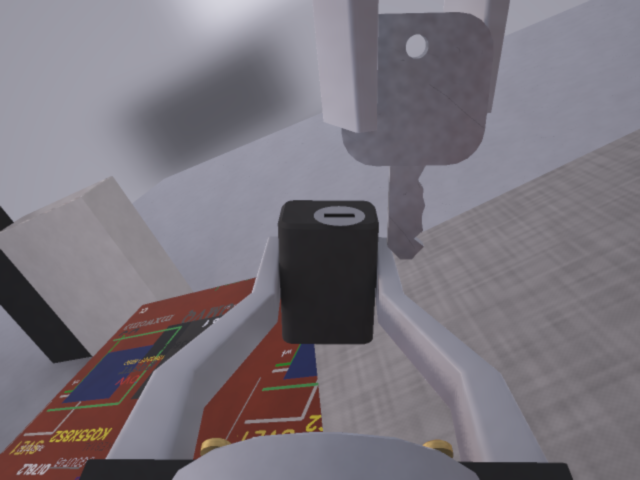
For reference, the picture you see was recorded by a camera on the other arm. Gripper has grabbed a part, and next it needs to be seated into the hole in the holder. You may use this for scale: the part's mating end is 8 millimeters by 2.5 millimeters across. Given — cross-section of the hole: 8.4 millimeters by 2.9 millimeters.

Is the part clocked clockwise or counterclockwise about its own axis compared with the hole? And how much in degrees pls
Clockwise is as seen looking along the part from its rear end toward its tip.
Clockwise, 1°
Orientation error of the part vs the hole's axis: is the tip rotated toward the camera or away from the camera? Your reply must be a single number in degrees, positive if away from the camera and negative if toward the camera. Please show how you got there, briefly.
Tip at [405, 256]
30 mm back along its center line: [412, 115]
If it were straight, that would be at [416, 115]
The difference has a component of 0.1 px away from the camera
At about 1.08 px/mm, that's 0.1 / 1.08 = 0.1 mm
Its rear end leans asin(0.1 / 30) = 0° that way
=> 0
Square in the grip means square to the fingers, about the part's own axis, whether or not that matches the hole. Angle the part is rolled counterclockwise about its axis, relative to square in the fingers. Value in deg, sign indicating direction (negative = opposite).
-32
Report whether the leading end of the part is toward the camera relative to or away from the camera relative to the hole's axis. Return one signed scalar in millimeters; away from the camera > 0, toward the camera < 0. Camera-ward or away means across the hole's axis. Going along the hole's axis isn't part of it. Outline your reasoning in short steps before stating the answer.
Tip at [405, 256], hole at [339, 215]
Gap along the axis ≈ 2.9 mm
Pushed straight in, it lands at [404, 268]
Its miss has a component of 49.5 px toward the camera
Scale that way ≈ 1.71 px/mm
Offset = 49.5 / 1.71 = 28.9 mm
=> -28.9
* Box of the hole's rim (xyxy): [323, 213, 355, 217]
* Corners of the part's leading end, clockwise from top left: [399, 254], [410, 254], [411, 259], [400, 259]
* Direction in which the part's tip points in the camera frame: [0.02, 0.91, 0.42]
